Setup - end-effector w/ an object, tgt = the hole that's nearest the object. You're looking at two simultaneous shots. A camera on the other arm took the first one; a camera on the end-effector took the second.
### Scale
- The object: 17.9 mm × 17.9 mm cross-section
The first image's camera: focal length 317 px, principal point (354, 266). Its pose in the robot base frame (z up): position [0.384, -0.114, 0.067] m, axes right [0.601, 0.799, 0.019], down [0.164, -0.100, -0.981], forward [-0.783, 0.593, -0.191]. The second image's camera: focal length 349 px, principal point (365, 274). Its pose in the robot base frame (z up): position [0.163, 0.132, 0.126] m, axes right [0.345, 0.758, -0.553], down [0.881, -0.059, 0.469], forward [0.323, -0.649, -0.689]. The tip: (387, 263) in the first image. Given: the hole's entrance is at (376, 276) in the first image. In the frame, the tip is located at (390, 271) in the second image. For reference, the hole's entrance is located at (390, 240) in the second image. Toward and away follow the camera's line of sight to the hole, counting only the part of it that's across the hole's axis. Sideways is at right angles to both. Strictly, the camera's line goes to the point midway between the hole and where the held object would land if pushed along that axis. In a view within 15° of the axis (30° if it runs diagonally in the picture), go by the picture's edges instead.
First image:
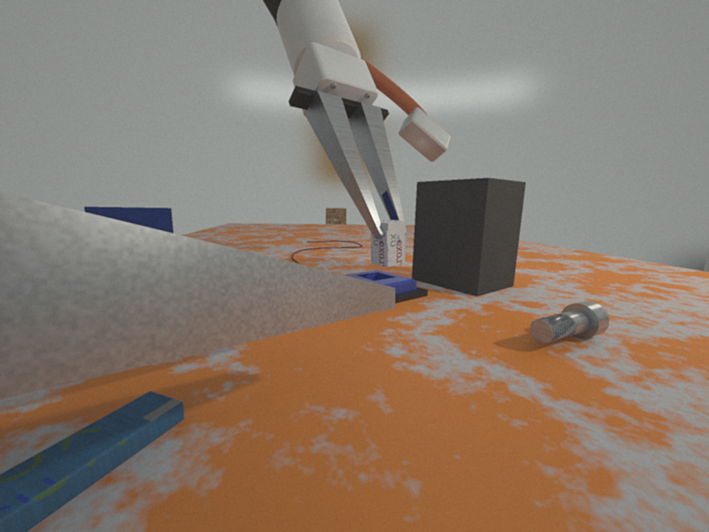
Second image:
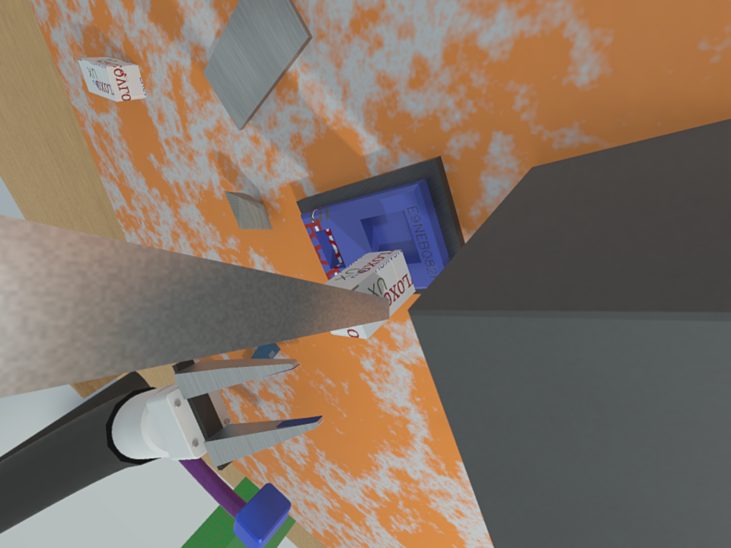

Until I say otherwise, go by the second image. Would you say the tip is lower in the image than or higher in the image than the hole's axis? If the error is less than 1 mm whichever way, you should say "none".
lower

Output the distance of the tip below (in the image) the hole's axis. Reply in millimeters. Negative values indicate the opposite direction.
10

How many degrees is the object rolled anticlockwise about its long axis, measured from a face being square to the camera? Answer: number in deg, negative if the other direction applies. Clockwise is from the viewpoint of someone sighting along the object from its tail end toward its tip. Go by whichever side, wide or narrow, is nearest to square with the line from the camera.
-28
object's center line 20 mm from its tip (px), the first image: (387, 237)
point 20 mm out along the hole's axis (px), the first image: (376, 250)
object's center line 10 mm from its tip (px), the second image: (376, 283)
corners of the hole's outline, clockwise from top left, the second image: (360, 219), (404, 210), (421, 262), (377, 266)
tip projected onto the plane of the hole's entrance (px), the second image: (404, 259)
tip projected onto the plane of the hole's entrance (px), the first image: (387, 277)

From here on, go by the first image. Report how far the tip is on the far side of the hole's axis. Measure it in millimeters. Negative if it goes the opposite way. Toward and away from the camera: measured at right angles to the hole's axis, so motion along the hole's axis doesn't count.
-4

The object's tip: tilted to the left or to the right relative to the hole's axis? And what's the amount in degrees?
right, 3 deg
